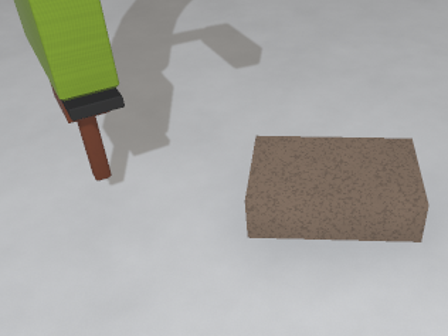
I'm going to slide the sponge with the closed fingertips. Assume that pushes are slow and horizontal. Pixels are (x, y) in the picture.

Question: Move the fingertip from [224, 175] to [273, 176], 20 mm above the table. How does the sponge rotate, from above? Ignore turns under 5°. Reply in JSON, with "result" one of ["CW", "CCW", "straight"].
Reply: {"result": "straight"}
